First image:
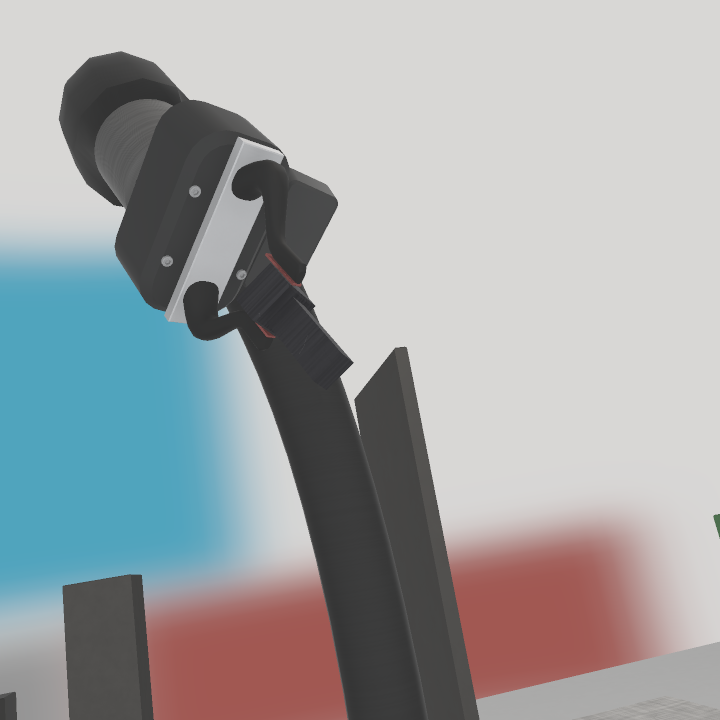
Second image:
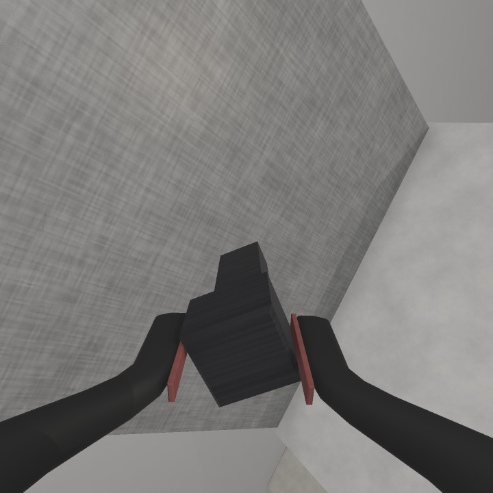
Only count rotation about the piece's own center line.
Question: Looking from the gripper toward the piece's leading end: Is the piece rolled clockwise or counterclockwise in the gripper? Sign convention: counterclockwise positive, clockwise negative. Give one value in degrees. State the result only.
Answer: 23.7

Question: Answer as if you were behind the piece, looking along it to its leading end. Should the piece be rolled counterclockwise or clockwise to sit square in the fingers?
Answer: clockwise
